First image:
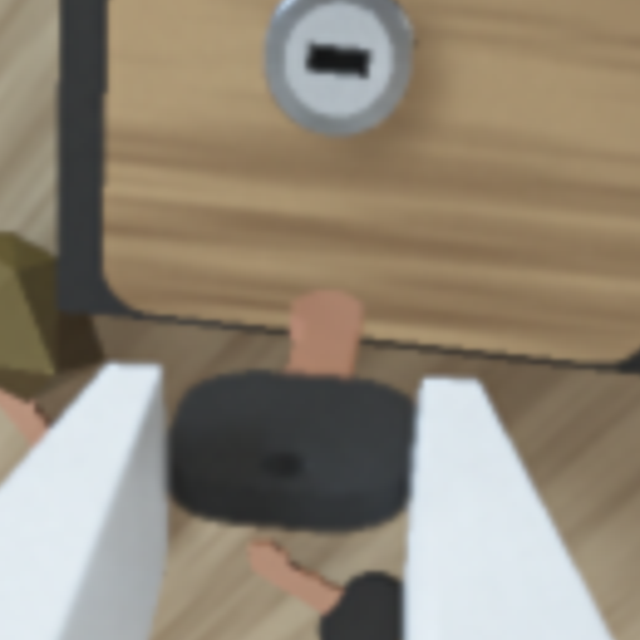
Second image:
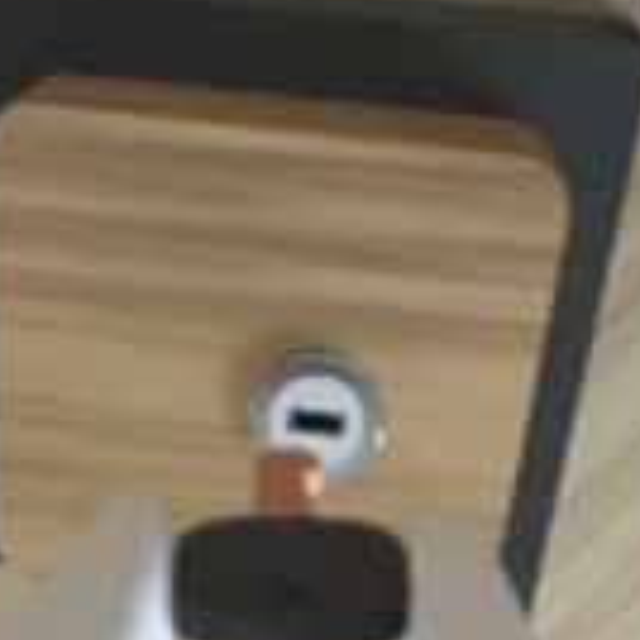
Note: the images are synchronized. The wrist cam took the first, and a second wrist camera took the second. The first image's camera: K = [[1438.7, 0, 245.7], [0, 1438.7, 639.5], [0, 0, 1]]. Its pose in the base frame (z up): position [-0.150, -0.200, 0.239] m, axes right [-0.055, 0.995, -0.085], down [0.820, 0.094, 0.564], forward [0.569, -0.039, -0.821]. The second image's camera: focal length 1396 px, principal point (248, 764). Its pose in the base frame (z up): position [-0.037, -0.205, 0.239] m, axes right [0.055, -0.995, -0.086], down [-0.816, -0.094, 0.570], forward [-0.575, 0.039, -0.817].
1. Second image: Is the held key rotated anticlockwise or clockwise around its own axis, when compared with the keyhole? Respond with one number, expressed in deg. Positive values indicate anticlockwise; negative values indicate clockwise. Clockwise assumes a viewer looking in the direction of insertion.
4

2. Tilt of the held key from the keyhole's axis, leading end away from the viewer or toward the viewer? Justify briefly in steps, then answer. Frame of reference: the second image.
Leading end at (289, 458)
30 mm back along its center line: (290, 580)
If it were straight, that would be at (268, 590)
The difference has a component of 12.8 px toward the viewer
At about 10.12 px/mm, that's 12.8 / 10.12 = 1.3 mm
Its tail end leans asin(1.3 / 30) = 2° that way, so its leading end points away from the viewer
=> away

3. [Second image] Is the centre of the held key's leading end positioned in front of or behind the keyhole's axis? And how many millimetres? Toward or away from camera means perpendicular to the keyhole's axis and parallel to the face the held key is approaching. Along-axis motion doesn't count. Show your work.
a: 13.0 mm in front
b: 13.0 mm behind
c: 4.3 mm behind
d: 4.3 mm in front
The second image: leading end at (289, 458), keyhole at (316, 422)
The first image: leading end at (330, 302), keyhole at (338, 60)
Let g be the gap along the axis, d the offset away from the second image's camera, and s the offset to the right in the second image
s ≈ -2.6 mm
In the second image it looks 3.9 mm out along the axis: 0.36 g + 0.93 d + 0.02 s = 3.9
In the first image it looks 22.6 mm out along the axis: 0.22 g - 0.98 d = 22.6
Solving: g = 44.7 mm, d = -13.0 mm
=> a

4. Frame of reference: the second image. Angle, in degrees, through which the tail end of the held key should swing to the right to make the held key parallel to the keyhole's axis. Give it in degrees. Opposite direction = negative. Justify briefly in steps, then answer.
Leading end at (289, 458)
30 mm back along its center line: (290, 580)
If it were straight, that would be at (268, 590)
The difference has a component of 20.0 px to the right
At about 11.34 px/mm, that's 20.0 / 11.34 = 1.8 mm
Its tail end leans asin(1.8 / 30) = 3° that way, so its leading end points to the left
=> -3
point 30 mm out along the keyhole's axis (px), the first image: (328, 127)
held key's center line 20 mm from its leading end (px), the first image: (307, 391)
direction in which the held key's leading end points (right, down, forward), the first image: [0.15, -0.59, 0.79]
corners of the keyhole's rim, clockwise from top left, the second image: (289, 407), (346, 413), (343, 437), (286, 431)
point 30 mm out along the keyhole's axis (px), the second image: (304, 514)
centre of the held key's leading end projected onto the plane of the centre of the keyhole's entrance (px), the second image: (310, 325)
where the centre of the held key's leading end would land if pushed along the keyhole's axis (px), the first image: (343, 171)
